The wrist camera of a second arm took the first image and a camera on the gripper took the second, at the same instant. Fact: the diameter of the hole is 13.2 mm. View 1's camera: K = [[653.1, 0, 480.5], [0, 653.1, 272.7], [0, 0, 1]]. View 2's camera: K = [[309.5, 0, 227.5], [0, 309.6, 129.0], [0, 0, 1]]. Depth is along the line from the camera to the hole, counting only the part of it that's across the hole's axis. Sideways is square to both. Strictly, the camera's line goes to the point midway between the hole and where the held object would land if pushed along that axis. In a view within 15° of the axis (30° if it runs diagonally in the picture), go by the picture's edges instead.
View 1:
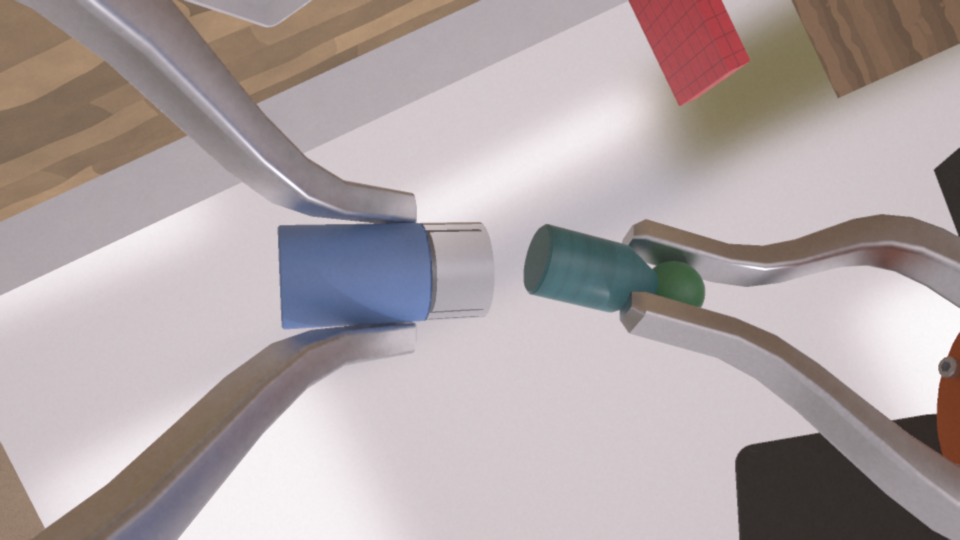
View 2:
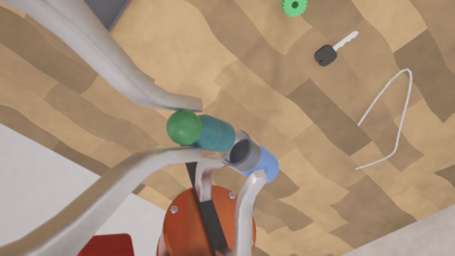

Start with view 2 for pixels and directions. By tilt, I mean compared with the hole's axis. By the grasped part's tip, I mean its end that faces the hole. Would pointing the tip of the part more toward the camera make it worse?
No

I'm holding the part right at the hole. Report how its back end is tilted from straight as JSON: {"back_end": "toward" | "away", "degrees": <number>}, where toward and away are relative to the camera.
{"back_end": "toward", "degrees": 12}

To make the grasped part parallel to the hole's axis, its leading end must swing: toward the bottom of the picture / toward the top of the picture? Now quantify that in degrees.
Down, 9°

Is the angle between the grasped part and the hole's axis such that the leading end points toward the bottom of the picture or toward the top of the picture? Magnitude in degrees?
Up, 9°

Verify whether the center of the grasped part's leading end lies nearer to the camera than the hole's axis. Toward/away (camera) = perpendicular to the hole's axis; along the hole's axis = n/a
No

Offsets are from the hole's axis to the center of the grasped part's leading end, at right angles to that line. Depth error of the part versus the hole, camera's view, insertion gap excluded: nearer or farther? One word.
farther
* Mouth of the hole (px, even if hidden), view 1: (479, 269)
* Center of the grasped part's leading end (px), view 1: (535, 258)
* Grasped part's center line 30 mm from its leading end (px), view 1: (690, 296)
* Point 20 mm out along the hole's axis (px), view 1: (590, 265)
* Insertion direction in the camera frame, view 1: [-0.96, 0.04, -0.29]
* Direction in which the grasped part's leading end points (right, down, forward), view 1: [-0.94, -0.22, -0.24]
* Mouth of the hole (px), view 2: (234, 147)
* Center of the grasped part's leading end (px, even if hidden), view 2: (221, 136)
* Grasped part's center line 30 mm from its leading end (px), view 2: (177, 125)
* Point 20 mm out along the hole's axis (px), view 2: (208, 130)
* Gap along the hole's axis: 9.9 mm
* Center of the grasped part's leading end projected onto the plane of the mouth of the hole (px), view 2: (233, 145)
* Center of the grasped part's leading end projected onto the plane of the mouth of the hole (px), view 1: (479, 260)
